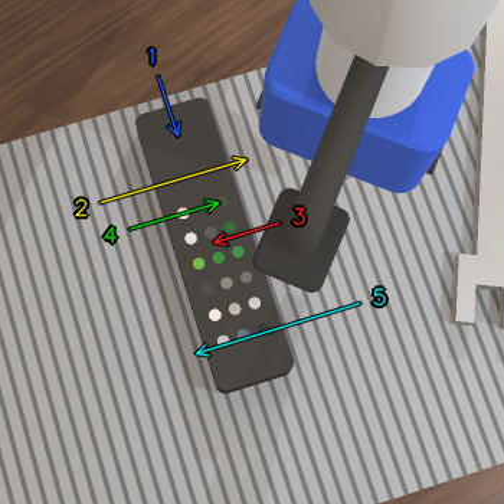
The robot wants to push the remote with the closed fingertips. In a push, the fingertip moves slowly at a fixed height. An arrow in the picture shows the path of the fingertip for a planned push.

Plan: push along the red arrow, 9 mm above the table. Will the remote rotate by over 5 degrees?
No
